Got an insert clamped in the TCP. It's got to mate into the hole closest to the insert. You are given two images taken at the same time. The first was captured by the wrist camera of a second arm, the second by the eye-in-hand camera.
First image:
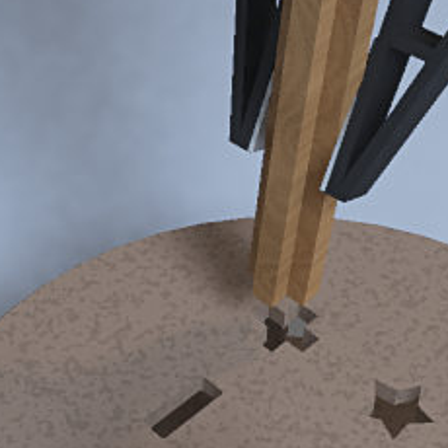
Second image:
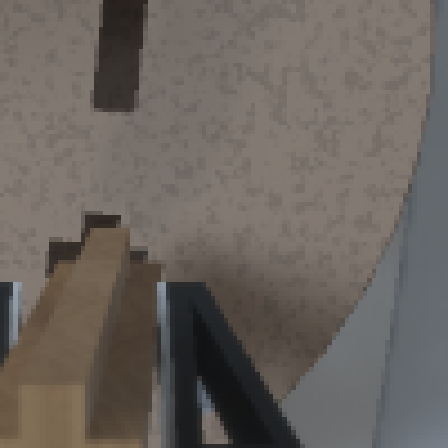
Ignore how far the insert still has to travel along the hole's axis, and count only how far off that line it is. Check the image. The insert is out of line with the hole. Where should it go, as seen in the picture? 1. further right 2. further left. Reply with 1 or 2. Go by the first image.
1

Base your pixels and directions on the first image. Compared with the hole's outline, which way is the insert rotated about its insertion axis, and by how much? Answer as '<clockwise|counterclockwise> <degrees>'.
counterclockwise 6.0

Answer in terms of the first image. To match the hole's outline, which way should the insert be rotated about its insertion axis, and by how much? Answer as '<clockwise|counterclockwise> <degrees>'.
clockwise 6.0

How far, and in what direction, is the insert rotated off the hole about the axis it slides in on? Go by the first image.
6.0 degrees counterclockwise

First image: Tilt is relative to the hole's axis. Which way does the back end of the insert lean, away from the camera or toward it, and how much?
Toward the camera, 2.7 degrees.

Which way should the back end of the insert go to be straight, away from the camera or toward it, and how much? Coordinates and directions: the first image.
Away from the camera, 2.7 degrees.

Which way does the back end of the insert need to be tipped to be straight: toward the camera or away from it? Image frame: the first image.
The back end needs to be tipped away from the camera.

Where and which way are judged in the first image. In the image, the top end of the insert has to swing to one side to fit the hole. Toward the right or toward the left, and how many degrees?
Toward the left, 2.9°

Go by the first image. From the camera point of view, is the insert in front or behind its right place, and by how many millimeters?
Behind, 0.9 mm

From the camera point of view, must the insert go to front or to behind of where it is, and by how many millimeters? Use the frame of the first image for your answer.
To front, 0.9 mm
